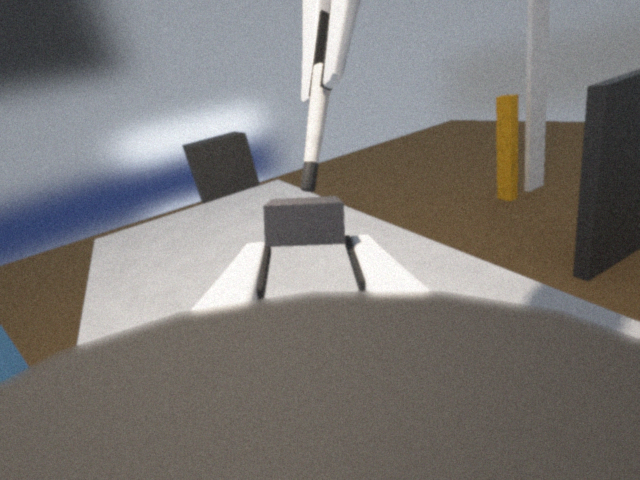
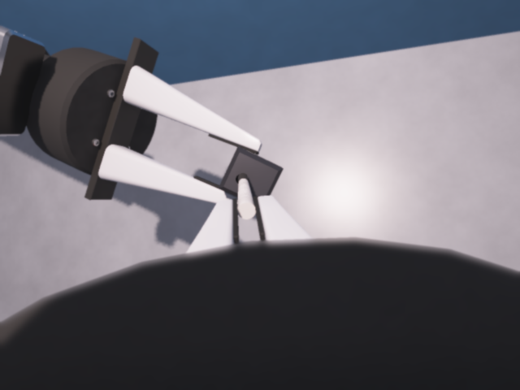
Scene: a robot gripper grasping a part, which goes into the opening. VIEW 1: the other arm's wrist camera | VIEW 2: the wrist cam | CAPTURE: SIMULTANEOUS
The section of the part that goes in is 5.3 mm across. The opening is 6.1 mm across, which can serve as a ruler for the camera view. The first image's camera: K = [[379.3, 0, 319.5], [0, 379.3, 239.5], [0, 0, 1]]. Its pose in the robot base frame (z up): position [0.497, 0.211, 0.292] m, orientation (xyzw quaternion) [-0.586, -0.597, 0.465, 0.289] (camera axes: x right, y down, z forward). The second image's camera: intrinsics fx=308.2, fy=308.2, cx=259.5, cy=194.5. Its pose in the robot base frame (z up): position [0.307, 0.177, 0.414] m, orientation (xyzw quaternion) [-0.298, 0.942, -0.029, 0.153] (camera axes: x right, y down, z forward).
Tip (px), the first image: (307,190)
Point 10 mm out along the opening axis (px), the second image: (240,181)
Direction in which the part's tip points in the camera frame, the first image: [-0.12, 0.99, -0.12]
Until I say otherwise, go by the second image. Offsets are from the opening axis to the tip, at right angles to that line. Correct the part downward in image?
Yes
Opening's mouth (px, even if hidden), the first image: (313,199)
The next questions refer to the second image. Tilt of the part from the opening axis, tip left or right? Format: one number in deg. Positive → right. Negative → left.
-3
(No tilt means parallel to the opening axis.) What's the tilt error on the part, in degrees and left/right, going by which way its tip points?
3° left
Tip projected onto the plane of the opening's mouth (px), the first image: (308,199)
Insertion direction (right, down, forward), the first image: [0.04, 1.00, 0.01]
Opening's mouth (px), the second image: (241,179)
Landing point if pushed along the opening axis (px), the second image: (243,176)
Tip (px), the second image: (242,177)
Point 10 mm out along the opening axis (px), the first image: (311,170)
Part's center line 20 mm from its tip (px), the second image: (244,189)
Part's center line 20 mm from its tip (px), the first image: (314,136)
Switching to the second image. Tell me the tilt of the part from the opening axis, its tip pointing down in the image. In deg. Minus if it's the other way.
-11
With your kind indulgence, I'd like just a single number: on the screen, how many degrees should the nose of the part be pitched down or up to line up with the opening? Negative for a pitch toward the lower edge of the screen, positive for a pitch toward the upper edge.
-11°
